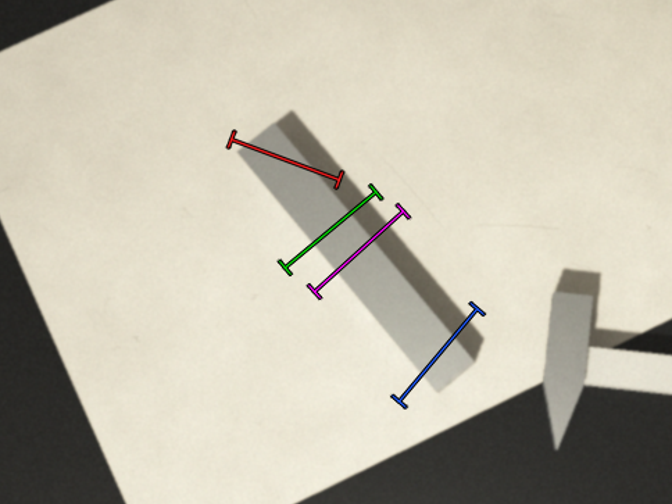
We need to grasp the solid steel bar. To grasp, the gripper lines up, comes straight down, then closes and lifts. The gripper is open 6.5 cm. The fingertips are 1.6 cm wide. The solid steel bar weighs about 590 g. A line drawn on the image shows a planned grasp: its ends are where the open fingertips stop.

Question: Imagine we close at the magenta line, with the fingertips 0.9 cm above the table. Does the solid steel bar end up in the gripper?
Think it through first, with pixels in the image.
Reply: Open fingertips: (314, 291) and (403, 211)
Way in: clear.
The fingers overlap it by 0.8 cm from their tips.
Width at the pads: 2.5 cm
Once gripped, the pads press on it head-on.
Weight: about 590 g
Center of mass: (357, 258), 0.2 cm horizontally from the middle of where it's gripped
The pads can hold that.
Answer: Yes
